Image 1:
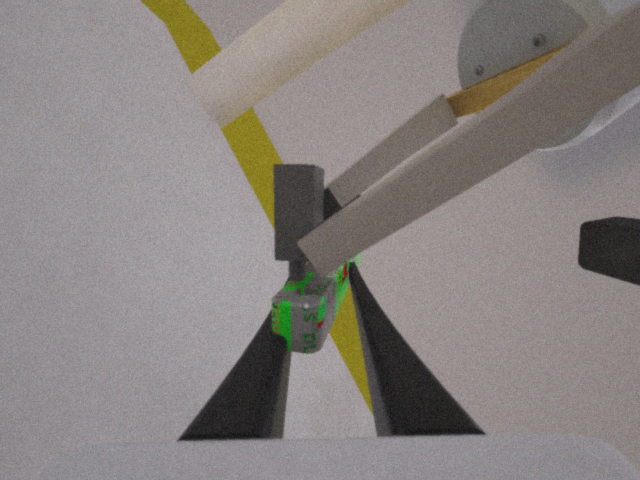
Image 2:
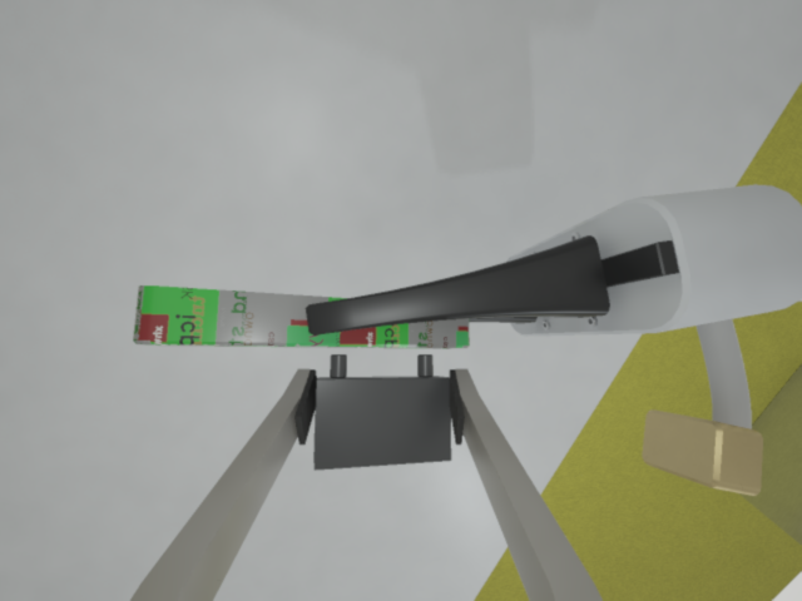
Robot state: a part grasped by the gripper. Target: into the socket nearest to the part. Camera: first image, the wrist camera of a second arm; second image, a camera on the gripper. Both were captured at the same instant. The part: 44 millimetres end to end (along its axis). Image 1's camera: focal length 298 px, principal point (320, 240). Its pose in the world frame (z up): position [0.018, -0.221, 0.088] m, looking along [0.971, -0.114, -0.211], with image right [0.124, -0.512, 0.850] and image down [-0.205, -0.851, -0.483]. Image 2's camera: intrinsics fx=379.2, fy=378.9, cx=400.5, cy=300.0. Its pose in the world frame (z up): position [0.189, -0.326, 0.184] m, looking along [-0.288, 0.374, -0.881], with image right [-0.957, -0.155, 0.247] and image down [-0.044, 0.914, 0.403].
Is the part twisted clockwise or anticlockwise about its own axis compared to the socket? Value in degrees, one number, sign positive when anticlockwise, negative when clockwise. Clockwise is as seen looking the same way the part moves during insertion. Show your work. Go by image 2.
Across its leading end, its midline runs from (330, 354) to (432, 354)
Matched to the socket, that would run from (332, 354) to (429, 354)
So it's rolled about 10° anticlockwise
Final answer: 10
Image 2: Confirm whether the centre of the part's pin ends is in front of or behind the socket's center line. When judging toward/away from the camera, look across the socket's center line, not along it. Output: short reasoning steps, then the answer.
Image 2: leading end at (383, 354), socket at (401, 348)
Image 1: leading end at (303, 265), socket at (316, 275)
Let g be the gap along the axis, d the offset away from image 2's camera, and s the offset to the right in image 2
s ≈ -8.0 mm
In image 2 it looks 2.7 mm out along the axis: 1.0 g + 0.03 d = 2.7
In image 1 it looks -6.1 mm across the axis (right is positive): -0.99 d + 0.14 s = -6.1
Solving: g = 2.5 mm, d = 5.0 mm
Final answer: behind
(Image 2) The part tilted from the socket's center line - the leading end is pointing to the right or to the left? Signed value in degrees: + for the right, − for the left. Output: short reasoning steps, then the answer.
Leading end at (383, 354)
30 mm back along its center line: (382, 426)
If it were straight, that would be at (382, 426)
The difference has a component of 0.0 px to the left
At about 2.38 px/mm, that's 0.0 / 2.38 = 0.0 mm
Its tail end leans asin(0.0 / 30) = 0° that way
Final answer: 0
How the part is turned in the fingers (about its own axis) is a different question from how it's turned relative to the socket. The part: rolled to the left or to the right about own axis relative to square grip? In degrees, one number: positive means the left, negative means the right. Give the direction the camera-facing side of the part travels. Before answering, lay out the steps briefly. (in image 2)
Across its leading end, its midline runs from (330, 354) to (432, 354)
Square in the fingers, that would run from (331, 354) to (434, 354)
So it's rolled about 14° to the right
Final answer: -14
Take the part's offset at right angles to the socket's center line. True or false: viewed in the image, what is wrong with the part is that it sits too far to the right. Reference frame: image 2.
False
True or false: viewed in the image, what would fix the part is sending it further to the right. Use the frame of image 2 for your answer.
True
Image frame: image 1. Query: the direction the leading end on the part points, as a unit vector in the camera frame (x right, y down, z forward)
[-0.02, 0.98, 0.21]
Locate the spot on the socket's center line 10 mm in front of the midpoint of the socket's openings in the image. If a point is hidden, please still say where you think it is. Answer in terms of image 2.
(401, 372)
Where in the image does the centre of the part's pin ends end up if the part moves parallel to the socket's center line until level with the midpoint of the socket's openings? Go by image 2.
(383, 348)
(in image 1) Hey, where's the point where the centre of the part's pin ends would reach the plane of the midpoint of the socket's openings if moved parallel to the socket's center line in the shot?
(303, 270)
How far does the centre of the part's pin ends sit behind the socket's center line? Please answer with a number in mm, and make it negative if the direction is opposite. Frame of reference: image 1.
7.4
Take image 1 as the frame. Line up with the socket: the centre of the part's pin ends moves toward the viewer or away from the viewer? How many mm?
toward, 7.4 mm
